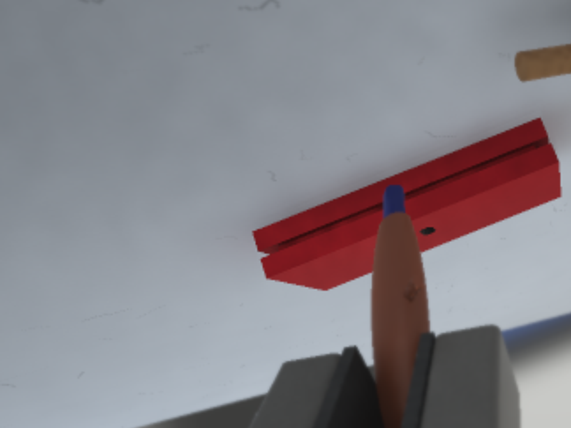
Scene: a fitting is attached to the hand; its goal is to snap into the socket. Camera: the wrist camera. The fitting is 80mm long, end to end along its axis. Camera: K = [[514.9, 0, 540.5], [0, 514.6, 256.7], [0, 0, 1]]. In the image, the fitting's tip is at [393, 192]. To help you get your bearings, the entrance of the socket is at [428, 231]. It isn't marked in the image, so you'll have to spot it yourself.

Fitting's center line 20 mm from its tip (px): [398, 301]
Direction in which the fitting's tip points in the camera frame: [-0.15, -0.91, 0.37]
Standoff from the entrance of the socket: 2.0 mm
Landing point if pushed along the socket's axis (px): [389, 182]
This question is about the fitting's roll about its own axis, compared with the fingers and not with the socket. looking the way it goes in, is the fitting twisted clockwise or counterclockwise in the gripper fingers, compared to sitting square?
clockwise
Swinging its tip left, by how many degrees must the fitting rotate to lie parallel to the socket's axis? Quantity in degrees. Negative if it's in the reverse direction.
+13.8
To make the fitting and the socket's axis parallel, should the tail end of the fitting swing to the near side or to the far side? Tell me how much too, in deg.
10.0 degrees to the far side
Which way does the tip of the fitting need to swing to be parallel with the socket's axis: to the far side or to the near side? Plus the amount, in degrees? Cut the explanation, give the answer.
10.0 degrees to the near side
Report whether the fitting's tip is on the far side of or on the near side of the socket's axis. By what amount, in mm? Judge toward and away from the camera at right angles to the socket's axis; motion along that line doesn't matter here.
34.8 mm to the near side
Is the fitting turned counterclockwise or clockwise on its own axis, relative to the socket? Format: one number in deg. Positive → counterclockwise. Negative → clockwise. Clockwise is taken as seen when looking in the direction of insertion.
-31.4
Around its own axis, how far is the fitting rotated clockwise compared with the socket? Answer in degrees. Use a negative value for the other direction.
+31.4
